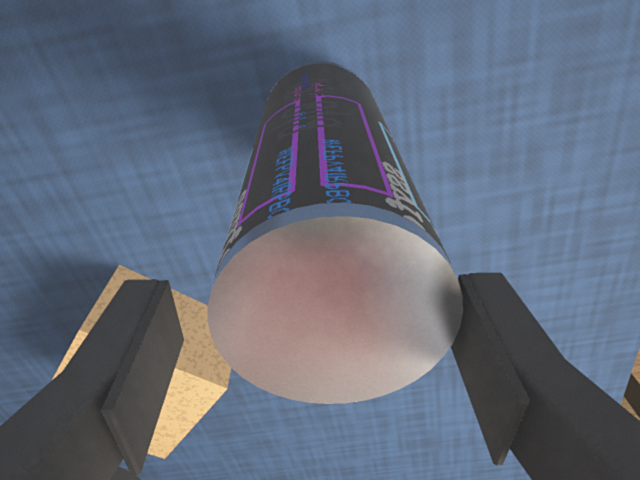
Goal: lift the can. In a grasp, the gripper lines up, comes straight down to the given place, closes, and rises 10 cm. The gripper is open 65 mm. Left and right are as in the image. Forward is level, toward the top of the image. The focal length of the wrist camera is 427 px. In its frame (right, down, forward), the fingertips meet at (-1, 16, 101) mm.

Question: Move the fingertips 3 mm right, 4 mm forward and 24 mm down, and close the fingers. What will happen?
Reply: It's held firmly, and lifts cleanly.

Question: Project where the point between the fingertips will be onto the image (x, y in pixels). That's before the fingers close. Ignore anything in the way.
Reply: (324, 236)

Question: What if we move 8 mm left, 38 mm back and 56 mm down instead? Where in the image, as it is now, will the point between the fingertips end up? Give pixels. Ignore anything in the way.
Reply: (294, 281)

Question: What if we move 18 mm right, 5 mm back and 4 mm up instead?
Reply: (390, 333)

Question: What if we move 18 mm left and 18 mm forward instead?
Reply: (229, 246)
